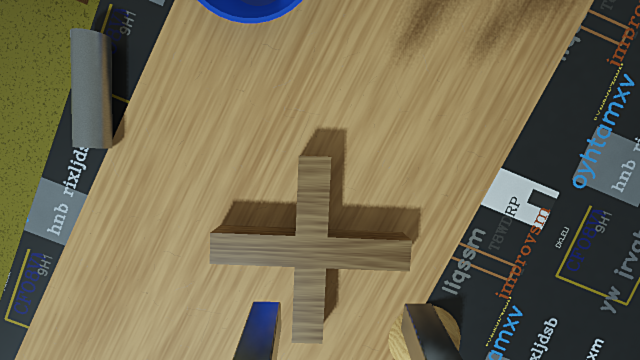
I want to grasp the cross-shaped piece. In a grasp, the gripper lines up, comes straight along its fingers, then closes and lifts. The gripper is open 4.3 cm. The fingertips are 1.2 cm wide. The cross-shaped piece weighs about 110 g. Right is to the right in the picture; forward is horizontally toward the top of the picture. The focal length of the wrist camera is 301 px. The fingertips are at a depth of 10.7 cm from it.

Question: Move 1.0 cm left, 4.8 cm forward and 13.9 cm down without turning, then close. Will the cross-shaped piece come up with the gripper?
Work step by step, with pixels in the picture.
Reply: Open fingertips: [288, 165] and [342, 166]
Their height above the table: 1.2 cm
Way in: clear.
The fingers overlap it by 1.5 cm from their tips.
Width at the pads: 2.4 cm
Once gripped, the pads press on it head-on.
Weight: about 110 g
Center of mass: [311, 247]
The pads can hold that.
Answer: Yes
